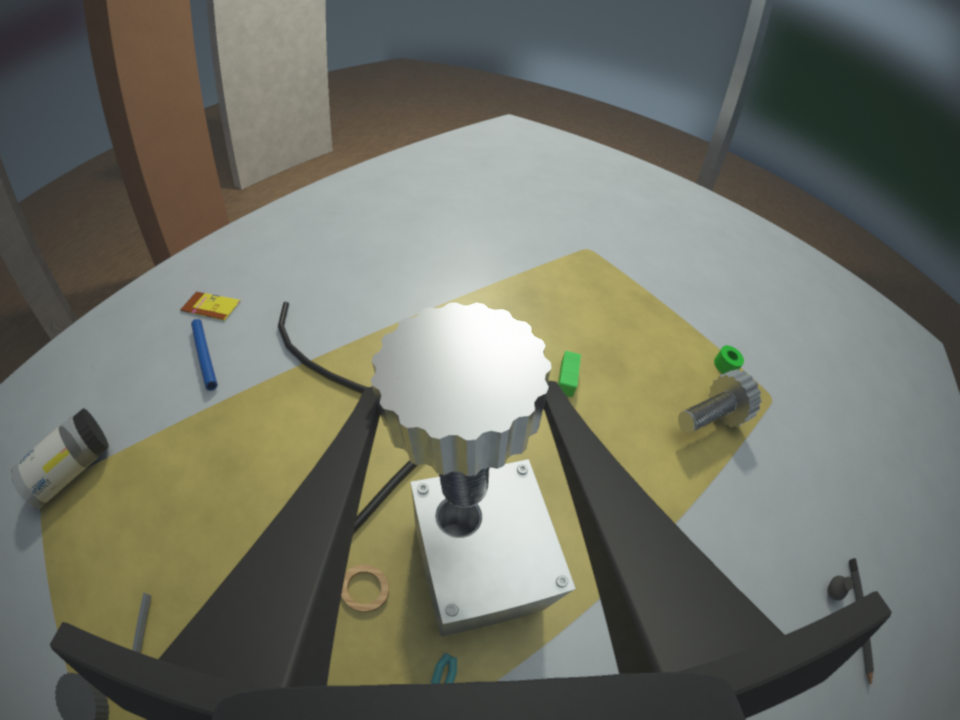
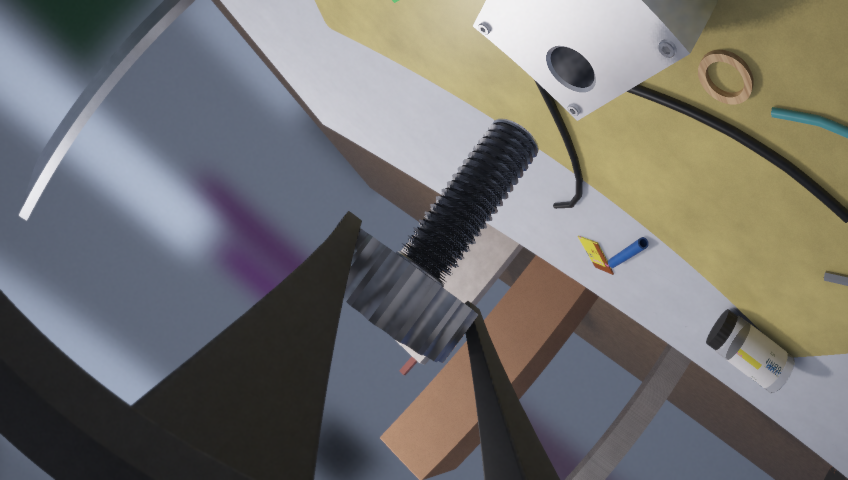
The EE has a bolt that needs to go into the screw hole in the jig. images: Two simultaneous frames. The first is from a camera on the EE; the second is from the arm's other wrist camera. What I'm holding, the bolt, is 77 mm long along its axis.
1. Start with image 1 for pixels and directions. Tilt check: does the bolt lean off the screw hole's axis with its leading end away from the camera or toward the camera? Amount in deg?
Away, 1°
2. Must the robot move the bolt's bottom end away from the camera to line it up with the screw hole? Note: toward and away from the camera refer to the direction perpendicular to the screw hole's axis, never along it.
Yes
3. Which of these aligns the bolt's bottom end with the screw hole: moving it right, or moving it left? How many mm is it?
Left, 1 mm
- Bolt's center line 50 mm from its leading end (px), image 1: [462, 419]
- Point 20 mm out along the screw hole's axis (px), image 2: [545, 99]
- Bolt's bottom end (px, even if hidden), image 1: [464, 486]
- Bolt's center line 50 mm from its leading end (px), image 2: [433, 250]
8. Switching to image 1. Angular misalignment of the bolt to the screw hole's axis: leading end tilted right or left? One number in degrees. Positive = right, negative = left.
5
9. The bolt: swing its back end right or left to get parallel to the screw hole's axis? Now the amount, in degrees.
Right, 5°
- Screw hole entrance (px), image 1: [458, 516]
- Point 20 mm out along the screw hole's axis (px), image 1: [461, 500]
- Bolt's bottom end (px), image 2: [516, 136]
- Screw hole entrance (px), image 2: [570, 69]
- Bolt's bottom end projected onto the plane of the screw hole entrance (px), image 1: [459, 521]
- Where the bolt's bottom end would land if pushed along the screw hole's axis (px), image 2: [575, 67]
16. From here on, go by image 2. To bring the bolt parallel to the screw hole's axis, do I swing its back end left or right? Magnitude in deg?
Left, 5°
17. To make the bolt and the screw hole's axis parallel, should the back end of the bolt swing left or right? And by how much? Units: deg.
Left, 5°
